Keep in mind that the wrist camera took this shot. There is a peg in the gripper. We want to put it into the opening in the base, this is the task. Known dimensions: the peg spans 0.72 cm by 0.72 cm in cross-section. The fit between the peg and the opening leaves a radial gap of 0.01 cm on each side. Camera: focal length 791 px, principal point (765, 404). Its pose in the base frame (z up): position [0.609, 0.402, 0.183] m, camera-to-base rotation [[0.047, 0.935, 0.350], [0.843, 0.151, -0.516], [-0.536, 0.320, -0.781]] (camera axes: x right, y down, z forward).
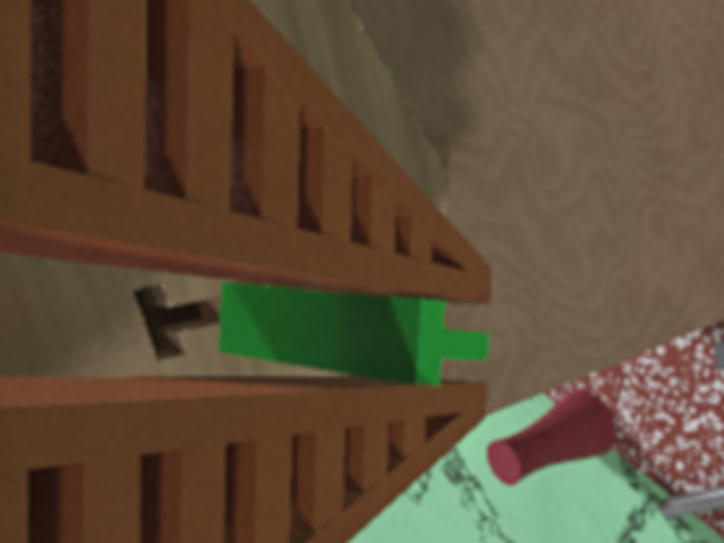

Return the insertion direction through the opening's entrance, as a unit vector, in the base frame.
[0.05, -1.00, 0.00]

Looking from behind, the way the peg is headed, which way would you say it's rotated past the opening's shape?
Clockwise.

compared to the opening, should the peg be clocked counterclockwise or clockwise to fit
counterclockwise

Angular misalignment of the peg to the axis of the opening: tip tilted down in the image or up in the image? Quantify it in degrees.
Up, 1 deg

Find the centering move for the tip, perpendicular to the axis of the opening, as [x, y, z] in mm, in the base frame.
[-0.8, 0.0, 3.5]

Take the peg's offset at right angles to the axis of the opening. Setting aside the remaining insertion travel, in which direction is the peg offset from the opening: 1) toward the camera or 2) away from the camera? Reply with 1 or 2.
2

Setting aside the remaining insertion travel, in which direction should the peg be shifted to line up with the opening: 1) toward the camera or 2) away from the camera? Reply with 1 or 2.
1

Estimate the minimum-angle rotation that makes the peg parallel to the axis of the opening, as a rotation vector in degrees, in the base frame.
[3, 0, 2]

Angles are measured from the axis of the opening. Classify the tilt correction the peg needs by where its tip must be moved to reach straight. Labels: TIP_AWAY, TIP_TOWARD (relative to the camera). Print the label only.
TIP_AWAY

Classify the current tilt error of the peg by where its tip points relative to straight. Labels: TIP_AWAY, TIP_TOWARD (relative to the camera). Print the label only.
TIP_TOWARD

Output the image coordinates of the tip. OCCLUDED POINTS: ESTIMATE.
(257, 319)

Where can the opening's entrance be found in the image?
(186, 316)

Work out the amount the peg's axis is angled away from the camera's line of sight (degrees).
28 deg

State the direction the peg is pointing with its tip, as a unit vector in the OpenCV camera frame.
[-0.86, -0.12, 0.49]

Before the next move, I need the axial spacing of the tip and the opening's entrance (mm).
7 mm

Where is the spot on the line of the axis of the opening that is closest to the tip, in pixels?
(218, 319)

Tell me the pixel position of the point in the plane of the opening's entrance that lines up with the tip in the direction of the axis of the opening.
(224, 316)

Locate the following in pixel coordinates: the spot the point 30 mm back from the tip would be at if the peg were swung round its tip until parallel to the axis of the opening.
(433, 335)
